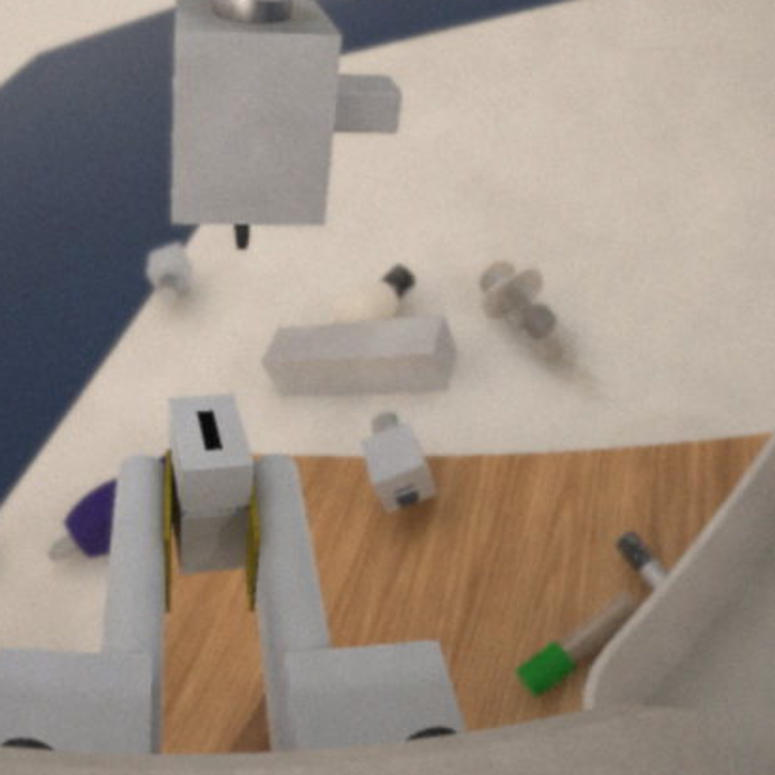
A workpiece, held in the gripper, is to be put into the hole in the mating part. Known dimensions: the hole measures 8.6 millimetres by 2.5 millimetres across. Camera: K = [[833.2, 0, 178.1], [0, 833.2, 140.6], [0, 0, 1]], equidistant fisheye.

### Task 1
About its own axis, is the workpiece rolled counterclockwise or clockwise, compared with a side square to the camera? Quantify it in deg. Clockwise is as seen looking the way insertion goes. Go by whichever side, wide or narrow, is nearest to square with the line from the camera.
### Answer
5° counterclockwise
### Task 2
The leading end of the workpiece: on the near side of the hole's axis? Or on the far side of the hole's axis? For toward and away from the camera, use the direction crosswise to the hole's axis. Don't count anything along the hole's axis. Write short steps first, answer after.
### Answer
Tip at (240, 239), hole at (209, 430)
Gap along the axis ≈ 27.1 mm
Pushed straight in, it lands at (231, 399)
Its miss has a component of 31.3 px to the far side
Scale that way ≈ 4.37 px/mm
Offset = 31.3 / 4.37 = 7.2 mm
So: far side
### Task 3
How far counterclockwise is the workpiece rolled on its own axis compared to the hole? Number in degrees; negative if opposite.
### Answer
-7
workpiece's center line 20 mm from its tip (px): (247, 94)
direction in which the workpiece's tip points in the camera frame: [-0.02, 0.93, 0.37]
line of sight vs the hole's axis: 49°
